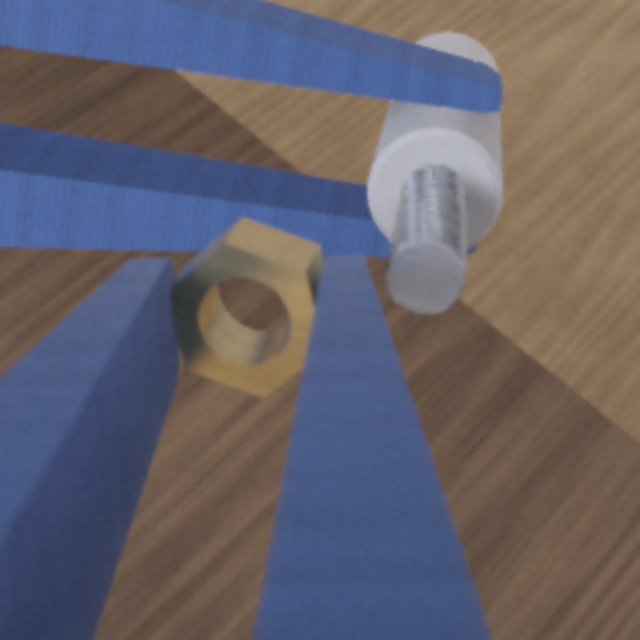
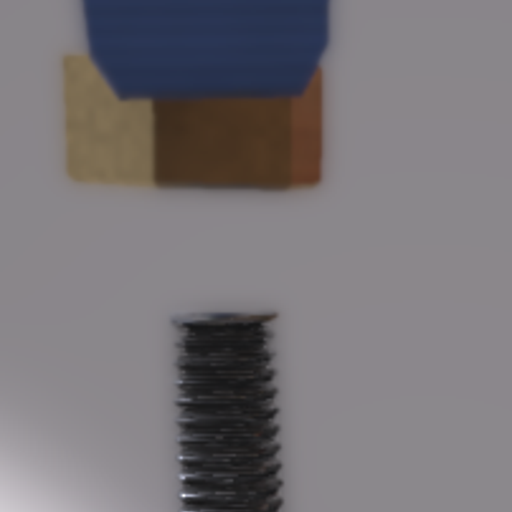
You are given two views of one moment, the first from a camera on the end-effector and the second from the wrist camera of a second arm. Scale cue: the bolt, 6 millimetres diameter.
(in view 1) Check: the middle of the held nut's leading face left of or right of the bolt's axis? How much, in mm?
left, 10.9 mm
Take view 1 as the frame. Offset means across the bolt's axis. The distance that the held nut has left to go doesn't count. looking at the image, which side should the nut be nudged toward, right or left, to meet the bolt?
right
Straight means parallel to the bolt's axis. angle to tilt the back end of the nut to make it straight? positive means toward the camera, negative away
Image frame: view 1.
+3°
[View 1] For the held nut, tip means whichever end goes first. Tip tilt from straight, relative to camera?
3° toward the camera.
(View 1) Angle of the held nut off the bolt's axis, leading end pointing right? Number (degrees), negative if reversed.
3
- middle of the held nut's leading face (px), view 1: [262, 290]
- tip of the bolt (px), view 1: [425, 278]
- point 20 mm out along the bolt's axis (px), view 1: [410, 406]
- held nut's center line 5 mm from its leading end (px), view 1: [244, 321]
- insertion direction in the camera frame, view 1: [0.07, -0.25, 0.97]
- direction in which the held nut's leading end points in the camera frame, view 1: [0.14, -0.27, 0.95]
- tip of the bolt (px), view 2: [223, 310]
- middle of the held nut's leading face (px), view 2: [198, 186]
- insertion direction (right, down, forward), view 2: [0.00, 0.97, 0.24]
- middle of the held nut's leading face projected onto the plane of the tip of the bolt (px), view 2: [203, 321]
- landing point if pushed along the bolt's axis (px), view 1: [274, 260]
